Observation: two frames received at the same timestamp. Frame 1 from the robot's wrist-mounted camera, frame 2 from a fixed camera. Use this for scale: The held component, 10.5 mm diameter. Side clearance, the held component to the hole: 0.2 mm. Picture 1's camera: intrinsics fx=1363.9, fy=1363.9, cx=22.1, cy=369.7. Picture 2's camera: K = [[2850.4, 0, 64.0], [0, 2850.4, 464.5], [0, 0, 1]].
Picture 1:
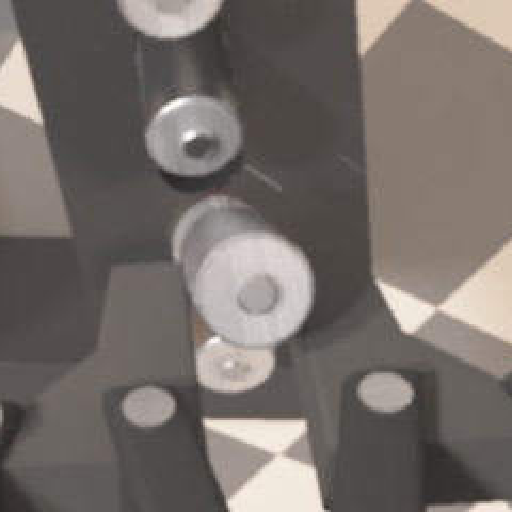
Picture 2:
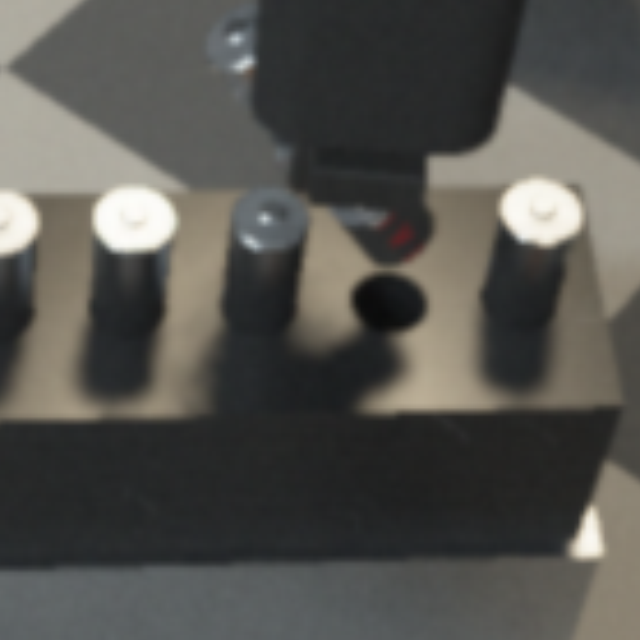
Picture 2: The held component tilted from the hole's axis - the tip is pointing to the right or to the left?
right
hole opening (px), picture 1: (200, 160)
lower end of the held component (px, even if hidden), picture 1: (212, 232)
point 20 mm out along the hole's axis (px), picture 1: (217, 266)
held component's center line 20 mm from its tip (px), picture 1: (228, 255)
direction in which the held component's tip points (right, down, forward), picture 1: [0.05, -0.22, 0.97]
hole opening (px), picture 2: (389, 302)
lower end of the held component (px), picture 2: (401, 237)
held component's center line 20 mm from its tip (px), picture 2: (331, 149)
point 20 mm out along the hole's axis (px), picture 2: (407, 209)
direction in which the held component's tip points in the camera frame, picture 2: [0.53, 0.51, 0.67]
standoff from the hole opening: 14 mm
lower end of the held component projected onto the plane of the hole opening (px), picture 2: (388, 302)
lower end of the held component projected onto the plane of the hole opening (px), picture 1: (201, 160)
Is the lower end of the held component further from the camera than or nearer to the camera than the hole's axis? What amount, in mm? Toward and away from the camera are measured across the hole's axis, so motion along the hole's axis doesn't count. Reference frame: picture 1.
0 mm
